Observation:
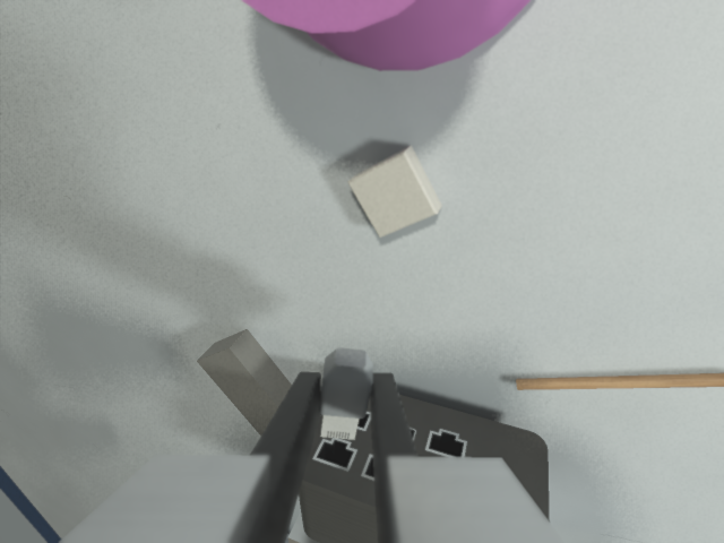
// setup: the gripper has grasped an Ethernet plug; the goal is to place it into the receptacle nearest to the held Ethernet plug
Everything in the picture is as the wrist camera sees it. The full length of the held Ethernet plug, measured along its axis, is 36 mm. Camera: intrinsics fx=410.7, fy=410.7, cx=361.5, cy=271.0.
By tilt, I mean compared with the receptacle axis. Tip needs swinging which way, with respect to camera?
Toward the camera.
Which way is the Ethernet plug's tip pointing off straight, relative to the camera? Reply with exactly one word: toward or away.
away
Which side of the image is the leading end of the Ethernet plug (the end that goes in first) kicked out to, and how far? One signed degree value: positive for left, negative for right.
8°
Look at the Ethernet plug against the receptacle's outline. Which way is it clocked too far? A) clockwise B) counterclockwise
B
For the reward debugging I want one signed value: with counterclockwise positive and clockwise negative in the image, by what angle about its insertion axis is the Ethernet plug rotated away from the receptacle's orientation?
20°
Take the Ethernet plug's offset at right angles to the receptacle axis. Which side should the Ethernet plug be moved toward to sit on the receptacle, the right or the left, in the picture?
left
